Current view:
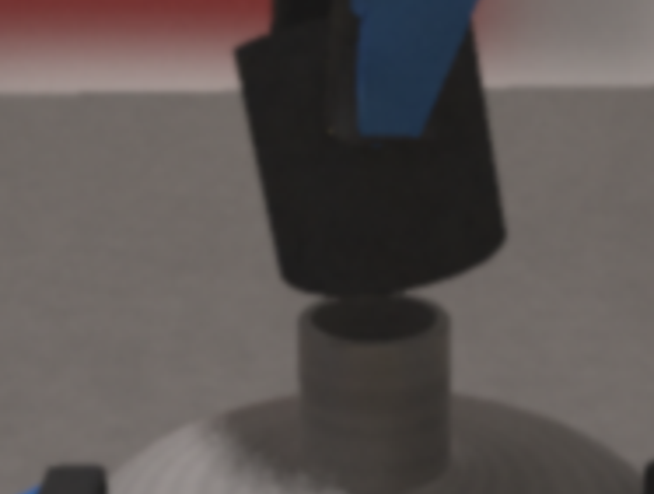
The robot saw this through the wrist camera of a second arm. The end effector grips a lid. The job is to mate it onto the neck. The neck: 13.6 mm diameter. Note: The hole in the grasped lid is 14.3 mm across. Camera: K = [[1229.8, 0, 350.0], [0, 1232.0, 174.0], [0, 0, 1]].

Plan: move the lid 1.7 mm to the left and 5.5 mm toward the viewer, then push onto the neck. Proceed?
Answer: No. That move goes the wrong way. Tilt the lid's tail end 9.6 deg to the right, pivoting on its leading end. Move the lid 1.7 mm to the left and 5.5 mm away from the viewer. Then push it straight on.
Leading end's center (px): (393, 254)
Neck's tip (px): (373, 317)
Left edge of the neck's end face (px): (296, 317)
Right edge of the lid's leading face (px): (507, 235)
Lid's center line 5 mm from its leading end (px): (382, 196)
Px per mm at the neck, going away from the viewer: 4.3
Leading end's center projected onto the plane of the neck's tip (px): (393, 341)
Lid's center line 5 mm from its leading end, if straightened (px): (392, 195)
